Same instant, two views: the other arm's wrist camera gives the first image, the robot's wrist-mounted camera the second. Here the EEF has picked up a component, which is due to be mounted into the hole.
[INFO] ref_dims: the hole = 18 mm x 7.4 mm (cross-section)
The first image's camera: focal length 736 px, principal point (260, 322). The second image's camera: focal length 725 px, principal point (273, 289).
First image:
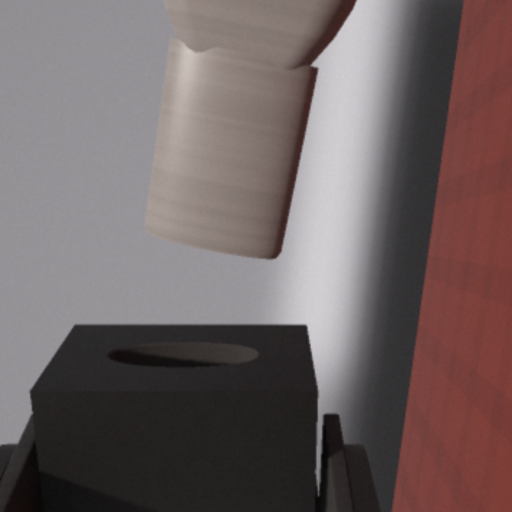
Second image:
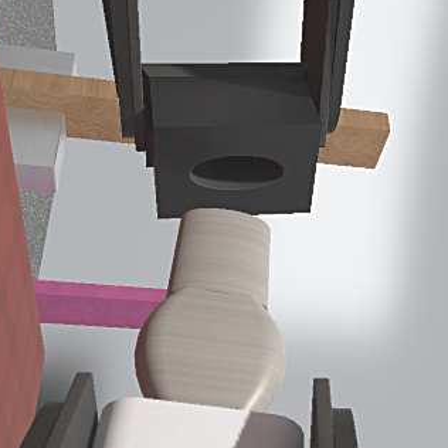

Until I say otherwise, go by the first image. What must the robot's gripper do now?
Tilt the component's tail end 11° left, pivoting on its leading end. Roll it 5° counterclockwise, as seen from its tail end. Shift the component 3.8 mm left and 1.3 mm to the near side. Then push it straight in.
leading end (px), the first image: (211, 244)
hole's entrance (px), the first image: (183, 354)
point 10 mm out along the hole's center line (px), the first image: (180, 275)
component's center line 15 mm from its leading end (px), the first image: (233, 114)
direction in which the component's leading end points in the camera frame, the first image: [-0.18, 0.92, 0.33]
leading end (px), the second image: (226, 221)
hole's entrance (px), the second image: (237, 173)
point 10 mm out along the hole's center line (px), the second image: (244, 203)
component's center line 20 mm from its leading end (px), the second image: (217, 297)
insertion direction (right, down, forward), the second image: [-0.16, -0.67, 0.72]
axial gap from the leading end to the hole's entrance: 13.2 mm
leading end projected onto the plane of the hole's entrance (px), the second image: (218, 180)
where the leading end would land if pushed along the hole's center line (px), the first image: (214, 349)
